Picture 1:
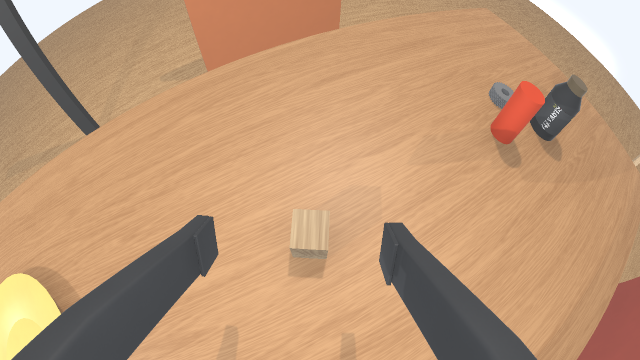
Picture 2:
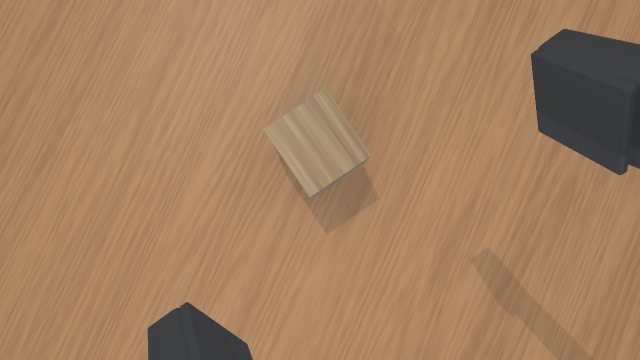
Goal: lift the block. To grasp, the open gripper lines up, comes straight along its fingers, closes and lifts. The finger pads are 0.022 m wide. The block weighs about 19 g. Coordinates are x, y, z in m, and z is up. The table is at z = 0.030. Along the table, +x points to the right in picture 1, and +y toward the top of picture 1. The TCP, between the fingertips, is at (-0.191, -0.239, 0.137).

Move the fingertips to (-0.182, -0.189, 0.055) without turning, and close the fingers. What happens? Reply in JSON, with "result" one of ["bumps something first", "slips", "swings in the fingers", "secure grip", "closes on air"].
{"result": "secure grip"}

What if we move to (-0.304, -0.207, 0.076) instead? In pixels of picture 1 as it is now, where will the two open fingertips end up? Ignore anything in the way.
(128, 210) and (210, 217)

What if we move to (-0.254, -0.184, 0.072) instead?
(182, 189) and (276, 193)

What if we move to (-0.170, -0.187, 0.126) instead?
(268, 158) and (403, 162)
